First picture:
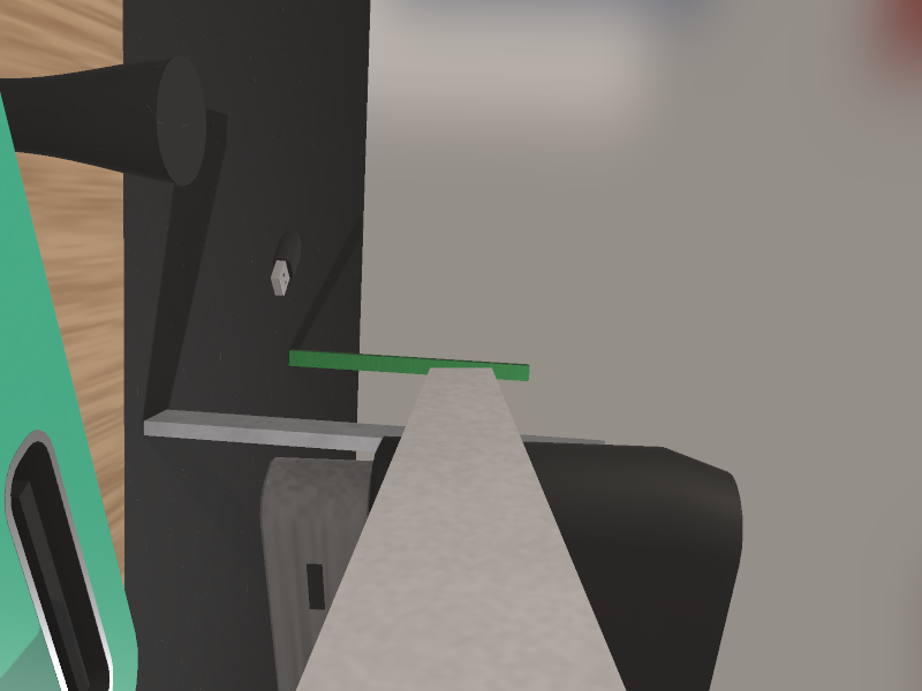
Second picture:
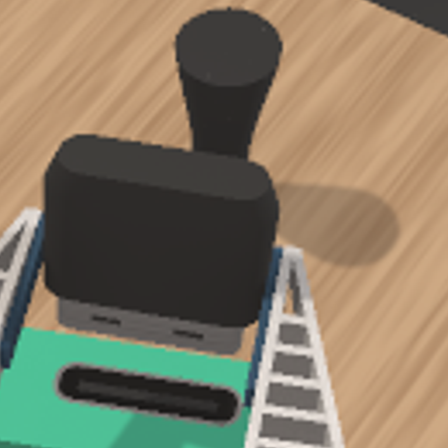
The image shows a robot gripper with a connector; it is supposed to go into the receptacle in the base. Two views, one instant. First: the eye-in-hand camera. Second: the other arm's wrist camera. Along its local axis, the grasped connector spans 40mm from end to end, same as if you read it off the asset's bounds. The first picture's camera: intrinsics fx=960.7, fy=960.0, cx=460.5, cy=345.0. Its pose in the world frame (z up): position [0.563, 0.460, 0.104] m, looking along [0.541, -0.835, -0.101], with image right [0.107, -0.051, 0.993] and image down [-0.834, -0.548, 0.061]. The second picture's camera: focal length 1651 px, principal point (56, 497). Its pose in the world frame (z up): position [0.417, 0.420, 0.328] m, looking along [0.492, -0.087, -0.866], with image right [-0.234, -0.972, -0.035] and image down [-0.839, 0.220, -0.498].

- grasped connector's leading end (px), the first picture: (280, 613)
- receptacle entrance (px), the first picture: (65, 599)
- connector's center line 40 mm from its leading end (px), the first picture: (699, 629)
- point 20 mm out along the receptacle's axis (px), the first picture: (271, 600)
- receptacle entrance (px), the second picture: (147, 393)
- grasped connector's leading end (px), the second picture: (149, 327)
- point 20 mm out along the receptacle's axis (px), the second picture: (151, 324)
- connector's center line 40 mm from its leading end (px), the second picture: (163, 168)
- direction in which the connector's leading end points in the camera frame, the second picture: [-0.01, 0.57, 0.82]
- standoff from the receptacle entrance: 21 mm
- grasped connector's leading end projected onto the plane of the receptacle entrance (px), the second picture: (145, 400)
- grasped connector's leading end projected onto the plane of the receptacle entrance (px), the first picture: (59, 612)
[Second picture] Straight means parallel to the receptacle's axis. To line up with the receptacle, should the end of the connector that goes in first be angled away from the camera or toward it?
toward
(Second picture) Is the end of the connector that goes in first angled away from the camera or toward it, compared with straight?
away
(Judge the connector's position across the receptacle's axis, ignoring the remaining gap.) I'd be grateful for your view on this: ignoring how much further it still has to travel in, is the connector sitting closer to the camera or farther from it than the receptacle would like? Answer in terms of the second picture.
closer
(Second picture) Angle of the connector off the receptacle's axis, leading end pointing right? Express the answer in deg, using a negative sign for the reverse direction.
-1
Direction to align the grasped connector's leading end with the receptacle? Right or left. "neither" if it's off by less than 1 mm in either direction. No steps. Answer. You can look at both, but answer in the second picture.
neither
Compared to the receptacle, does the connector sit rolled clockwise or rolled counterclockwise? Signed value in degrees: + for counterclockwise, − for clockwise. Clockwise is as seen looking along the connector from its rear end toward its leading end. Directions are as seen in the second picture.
0
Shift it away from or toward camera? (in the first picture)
Away
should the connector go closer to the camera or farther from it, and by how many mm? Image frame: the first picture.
farther from the camera, 1 mm
